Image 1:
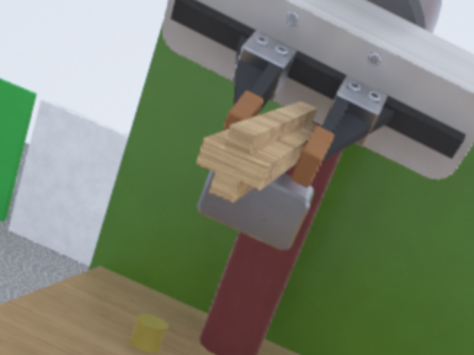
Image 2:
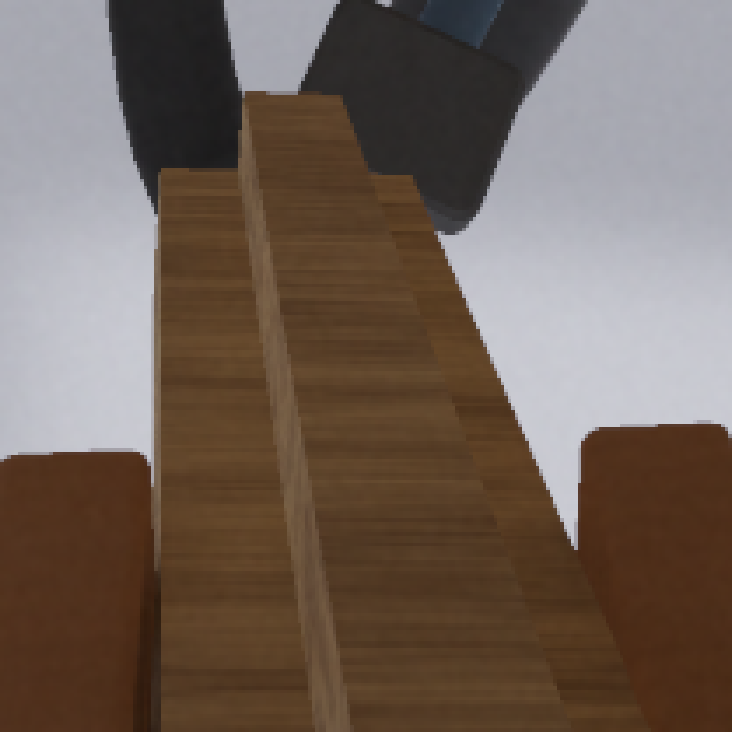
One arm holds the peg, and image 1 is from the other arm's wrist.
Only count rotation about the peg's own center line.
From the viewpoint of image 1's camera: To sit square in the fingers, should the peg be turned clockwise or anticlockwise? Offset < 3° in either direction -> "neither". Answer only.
clockwise
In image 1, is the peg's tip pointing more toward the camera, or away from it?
toward
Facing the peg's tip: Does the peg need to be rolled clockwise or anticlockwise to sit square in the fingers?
clockwise
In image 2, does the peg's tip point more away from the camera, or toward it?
away
